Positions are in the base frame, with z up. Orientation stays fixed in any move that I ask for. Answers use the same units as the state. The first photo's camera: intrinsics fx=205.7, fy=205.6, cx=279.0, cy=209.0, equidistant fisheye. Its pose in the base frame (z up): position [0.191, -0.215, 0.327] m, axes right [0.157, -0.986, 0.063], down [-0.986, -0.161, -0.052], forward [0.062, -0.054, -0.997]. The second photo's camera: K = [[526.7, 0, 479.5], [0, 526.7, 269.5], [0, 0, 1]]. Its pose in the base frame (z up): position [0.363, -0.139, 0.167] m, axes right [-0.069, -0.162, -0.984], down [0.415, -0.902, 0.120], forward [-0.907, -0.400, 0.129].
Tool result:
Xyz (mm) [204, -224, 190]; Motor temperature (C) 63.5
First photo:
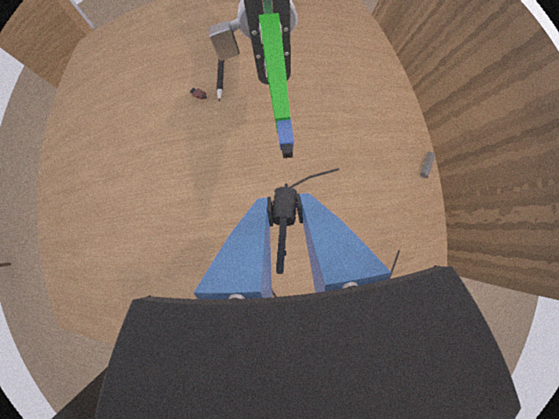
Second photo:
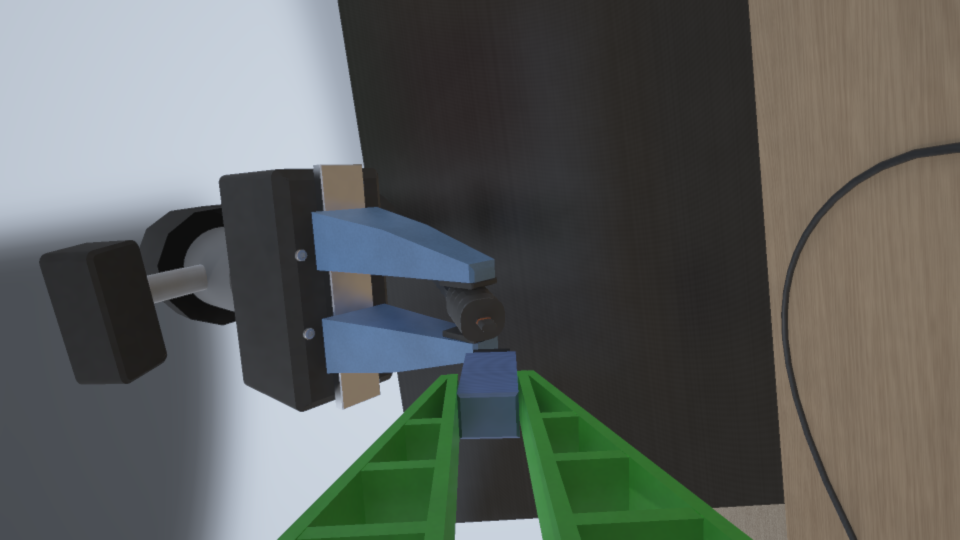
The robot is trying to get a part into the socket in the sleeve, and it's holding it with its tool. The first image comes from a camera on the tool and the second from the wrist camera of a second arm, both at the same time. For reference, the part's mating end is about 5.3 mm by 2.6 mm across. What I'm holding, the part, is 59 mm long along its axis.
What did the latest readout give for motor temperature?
63.5 C

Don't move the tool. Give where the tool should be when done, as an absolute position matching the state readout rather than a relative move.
[204, -224, 190]
